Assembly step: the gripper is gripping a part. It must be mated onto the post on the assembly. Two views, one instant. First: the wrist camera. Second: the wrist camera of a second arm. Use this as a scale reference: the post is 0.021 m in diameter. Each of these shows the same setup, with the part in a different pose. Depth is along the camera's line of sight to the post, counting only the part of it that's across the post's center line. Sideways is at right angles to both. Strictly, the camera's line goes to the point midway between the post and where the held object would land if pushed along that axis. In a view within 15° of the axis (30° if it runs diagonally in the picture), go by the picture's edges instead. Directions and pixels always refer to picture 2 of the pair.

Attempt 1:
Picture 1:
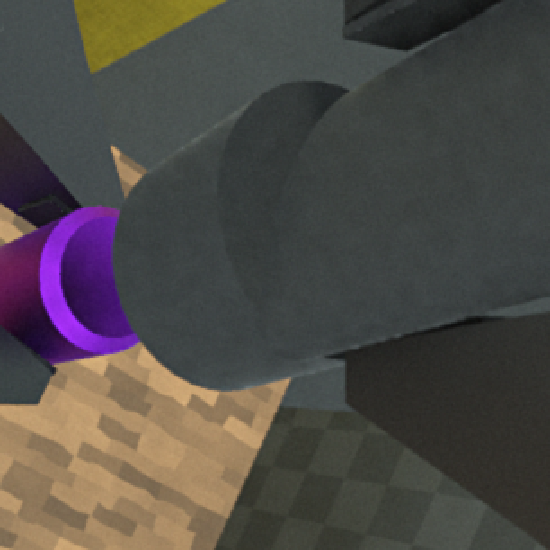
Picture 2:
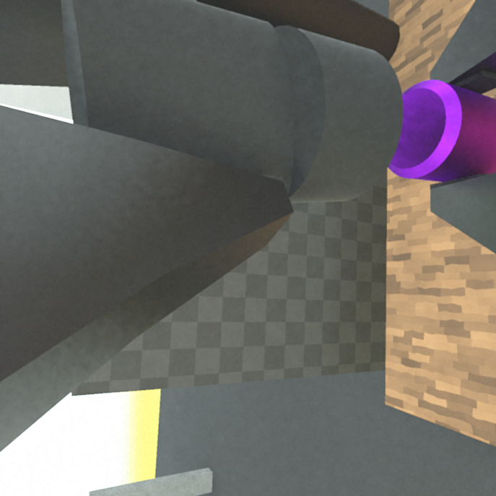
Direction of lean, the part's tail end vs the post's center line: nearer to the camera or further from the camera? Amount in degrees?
nearer, 5 degrees
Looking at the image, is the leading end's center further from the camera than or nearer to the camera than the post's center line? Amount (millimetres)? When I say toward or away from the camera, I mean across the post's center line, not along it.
further, 4 mm

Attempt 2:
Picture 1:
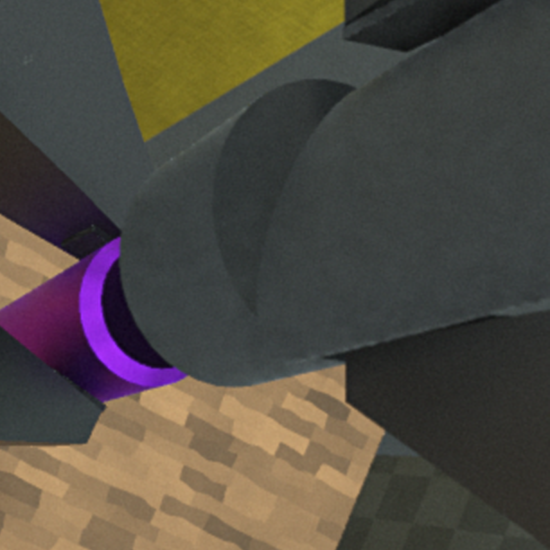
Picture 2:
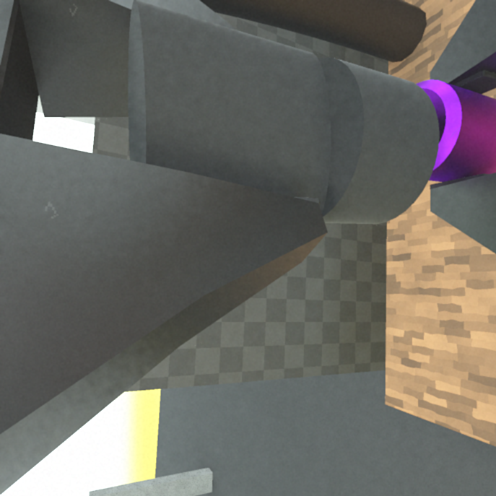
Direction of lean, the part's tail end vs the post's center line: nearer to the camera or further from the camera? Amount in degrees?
0 degrees
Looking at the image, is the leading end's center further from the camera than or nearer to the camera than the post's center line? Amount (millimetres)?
further, 1 mm

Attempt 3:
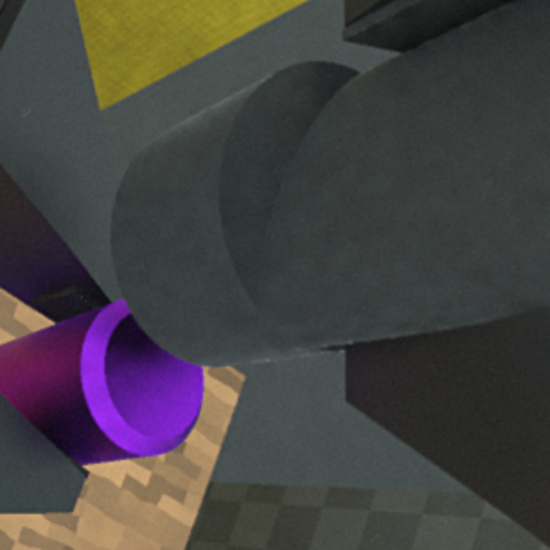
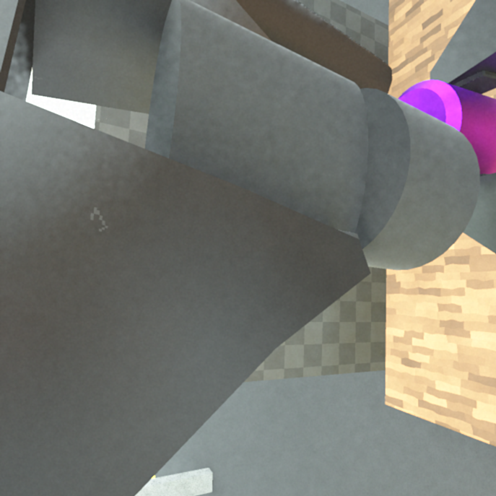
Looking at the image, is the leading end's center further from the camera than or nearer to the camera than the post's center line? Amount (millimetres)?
nearer, 8 mm

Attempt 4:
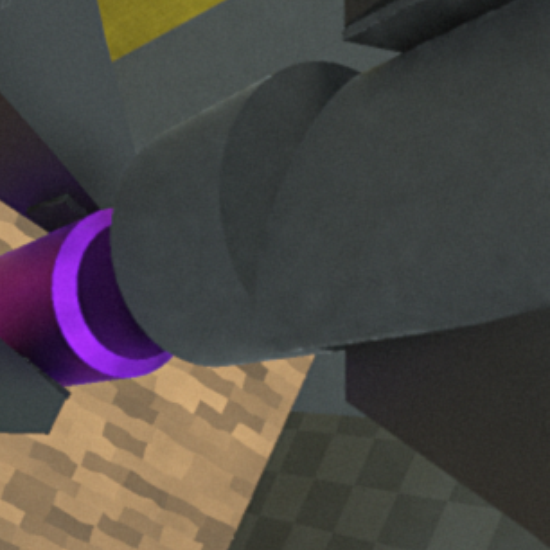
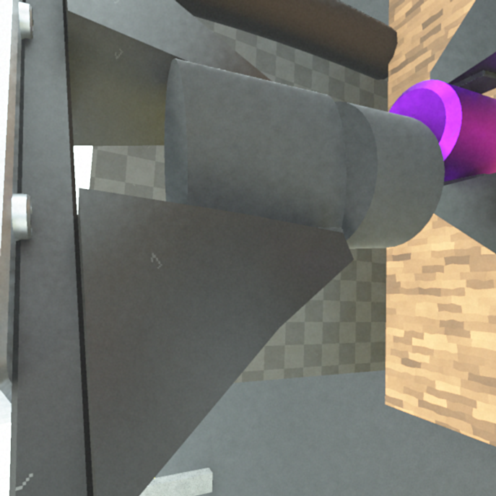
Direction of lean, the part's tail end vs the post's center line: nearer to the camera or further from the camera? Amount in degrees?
0 degrees
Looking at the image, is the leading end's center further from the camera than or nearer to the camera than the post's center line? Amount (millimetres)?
further, 3 mm

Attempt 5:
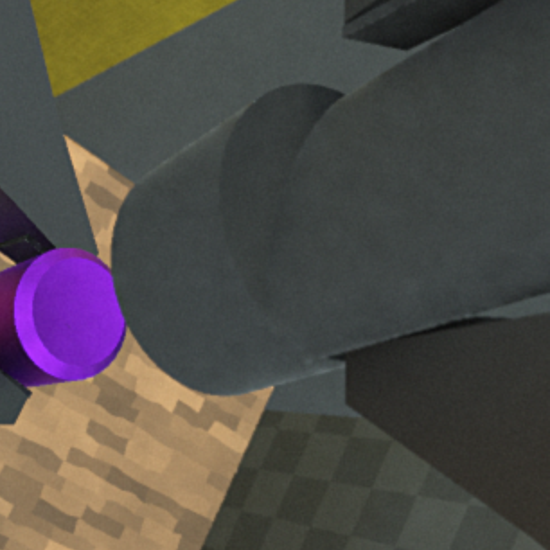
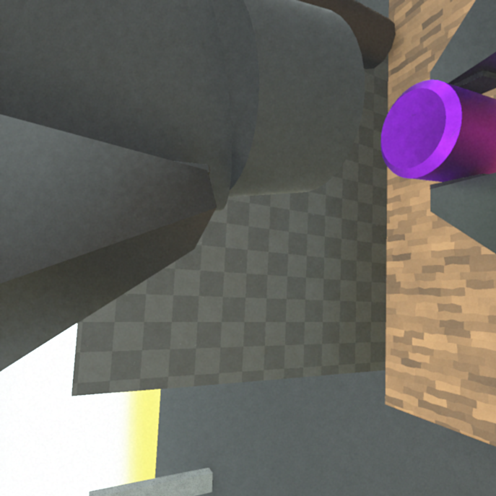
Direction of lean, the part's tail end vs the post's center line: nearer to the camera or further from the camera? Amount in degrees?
nearer, 6 degrees
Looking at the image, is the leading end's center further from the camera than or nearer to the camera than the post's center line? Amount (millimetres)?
0 mm

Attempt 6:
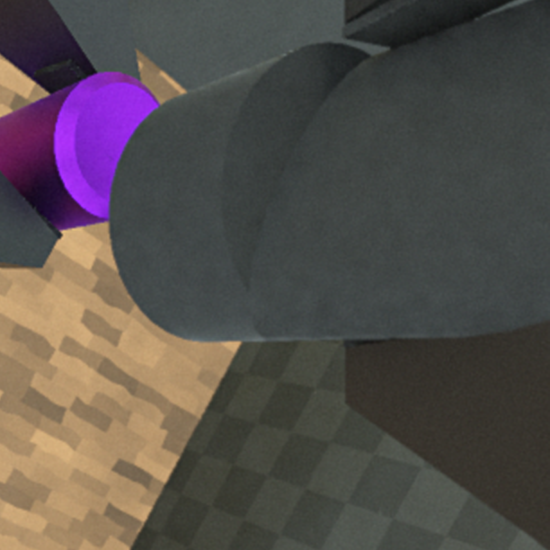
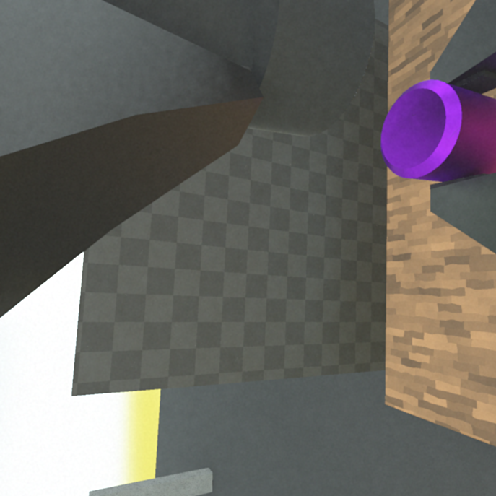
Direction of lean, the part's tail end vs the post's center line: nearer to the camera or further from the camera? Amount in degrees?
nearer, 1 degree
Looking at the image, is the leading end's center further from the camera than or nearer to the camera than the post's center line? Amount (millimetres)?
further, 10 mm
